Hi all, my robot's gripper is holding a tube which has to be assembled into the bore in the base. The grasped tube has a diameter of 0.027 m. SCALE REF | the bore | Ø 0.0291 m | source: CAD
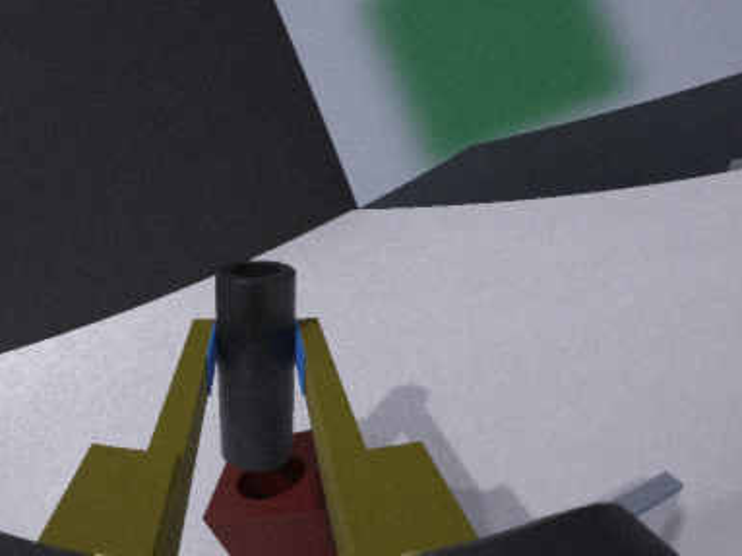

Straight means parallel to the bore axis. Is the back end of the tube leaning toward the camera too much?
Yes

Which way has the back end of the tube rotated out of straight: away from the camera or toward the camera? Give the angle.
Toward the camera, 7.0°

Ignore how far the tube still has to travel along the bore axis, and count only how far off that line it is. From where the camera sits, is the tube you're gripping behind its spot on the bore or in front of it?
In front

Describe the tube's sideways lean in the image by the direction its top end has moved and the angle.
Right, 20.1°

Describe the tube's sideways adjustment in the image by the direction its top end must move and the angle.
Left, 20.1°

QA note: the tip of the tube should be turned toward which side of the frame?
Right
